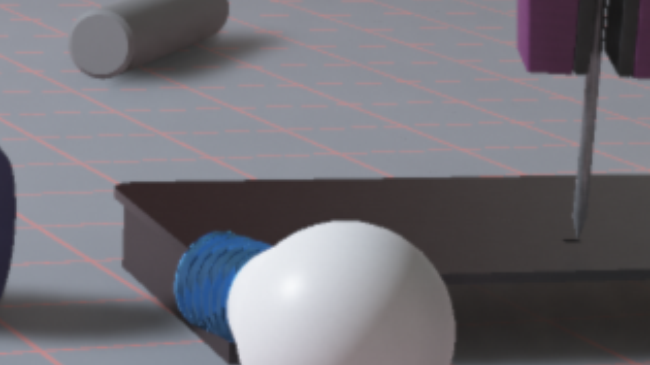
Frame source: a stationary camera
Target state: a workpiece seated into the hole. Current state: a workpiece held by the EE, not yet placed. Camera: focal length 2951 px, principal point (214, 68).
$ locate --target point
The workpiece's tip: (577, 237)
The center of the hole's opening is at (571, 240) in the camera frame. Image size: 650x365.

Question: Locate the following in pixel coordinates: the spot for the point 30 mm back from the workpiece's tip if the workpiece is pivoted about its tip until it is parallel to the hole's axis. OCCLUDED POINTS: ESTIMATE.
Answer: (589, 33)
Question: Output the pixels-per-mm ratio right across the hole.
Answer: 6.8
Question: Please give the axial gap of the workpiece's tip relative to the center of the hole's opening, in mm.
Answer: 1.7 mm
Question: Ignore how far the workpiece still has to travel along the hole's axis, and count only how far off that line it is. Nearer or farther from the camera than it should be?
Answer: nearer
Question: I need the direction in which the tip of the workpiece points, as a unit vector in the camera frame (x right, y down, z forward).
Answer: [-0.06, 0.97, 0.24]
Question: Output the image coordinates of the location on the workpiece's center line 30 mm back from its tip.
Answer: (596, 37)
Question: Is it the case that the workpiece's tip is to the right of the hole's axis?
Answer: Yes
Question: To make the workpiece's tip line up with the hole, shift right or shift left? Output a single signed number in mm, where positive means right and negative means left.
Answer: -0.9
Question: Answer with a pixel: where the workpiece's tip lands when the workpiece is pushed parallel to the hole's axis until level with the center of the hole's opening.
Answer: (577, 248)
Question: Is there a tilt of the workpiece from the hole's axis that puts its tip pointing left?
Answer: Yes
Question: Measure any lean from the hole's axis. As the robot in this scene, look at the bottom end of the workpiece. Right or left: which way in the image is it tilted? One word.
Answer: left
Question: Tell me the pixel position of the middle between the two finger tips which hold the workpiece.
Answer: (595, 63)
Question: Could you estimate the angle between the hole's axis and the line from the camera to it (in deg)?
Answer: 78°
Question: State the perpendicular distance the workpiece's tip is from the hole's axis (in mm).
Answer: 5.6 mm
